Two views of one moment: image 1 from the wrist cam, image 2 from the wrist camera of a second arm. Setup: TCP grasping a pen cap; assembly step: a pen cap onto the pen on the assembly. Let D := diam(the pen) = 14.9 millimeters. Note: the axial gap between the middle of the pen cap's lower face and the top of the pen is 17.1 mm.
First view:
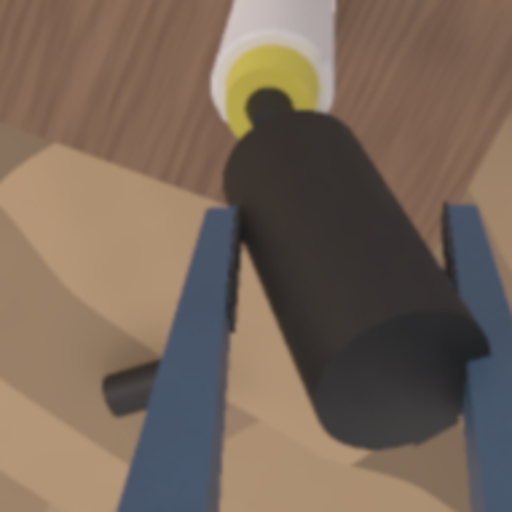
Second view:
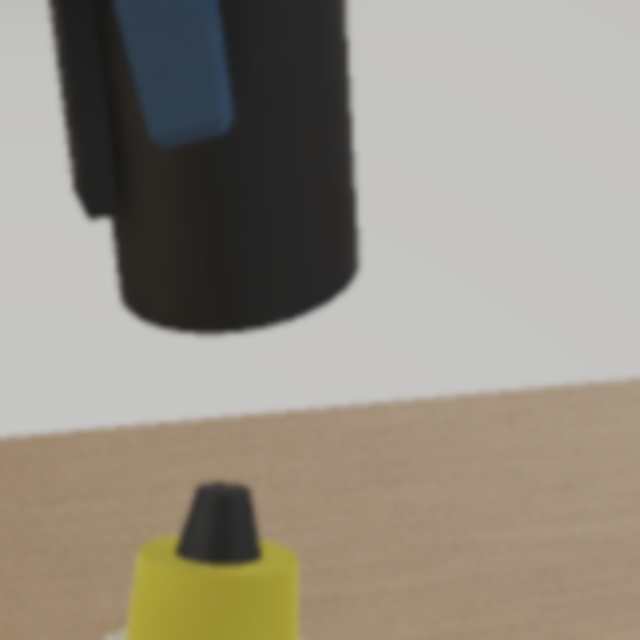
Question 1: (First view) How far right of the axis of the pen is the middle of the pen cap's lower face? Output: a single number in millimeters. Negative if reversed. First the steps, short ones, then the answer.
Leading end at [292, 172], pen at [267, 124]
Gap along the axis ≈ 17.1 mm
Pushed straight on, it lands at [297, 119]
Its miss has a component of 29.2 px right
Scale that way ≈ 6.95 px/mm
Offset = 29.2 / 6.95 = 4.2 mm
=> 4.2
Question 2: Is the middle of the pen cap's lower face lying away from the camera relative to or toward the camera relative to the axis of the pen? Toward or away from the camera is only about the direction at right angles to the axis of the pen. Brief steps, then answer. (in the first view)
The first view: leading end at [292, 172], pen at [267, 124]
The second view: leading end at [239, 280], pen at [223, 488]
Let g be the gap along the axis, d the offset away from the first view's camera, and s the offset to the right in the first view
s ≈ 4.2 mm
In the first view it looks 5.7 mm out along the axis: 0.41 g + 0.91 d - 0.03 s = 5.7
In the second view it looks 15.7 mm out along the axis: 0.97 g + 0.07 d - 0.21 s = 15.7
Solving: g = 17.2 mm, d = -1.3 mm
=> Toward
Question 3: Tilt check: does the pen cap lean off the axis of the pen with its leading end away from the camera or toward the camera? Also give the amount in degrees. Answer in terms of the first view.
4° toward
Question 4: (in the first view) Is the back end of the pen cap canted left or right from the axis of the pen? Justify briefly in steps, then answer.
Leading end at [292, 172]
30 mm back along its center line: [369, 316]
If it were straight, that would be at [282, 301]
The difference has a component of 89.0 px right
At about 9.47 px/mm, that's 89.0 / 9.47 = 9.4 mm
Its back end leans asin(9.4 / 30) = 18° that way, so its leading end points left
=> Right
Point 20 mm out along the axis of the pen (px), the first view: [258, 187]
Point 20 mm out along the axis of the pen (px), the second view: [244, 232]
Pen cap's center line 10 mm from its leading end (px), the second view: [228, 153]
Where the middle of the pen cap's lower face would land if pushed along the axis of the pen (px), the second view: [221, 500]
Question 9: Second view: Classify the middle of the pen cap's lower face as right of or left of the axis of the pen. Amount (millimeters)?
0.1 mm left
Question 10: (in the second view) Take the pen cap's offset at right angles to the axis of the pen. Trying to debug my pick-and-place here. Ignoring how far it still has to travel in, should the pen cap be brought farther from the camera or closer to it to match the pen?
Farther
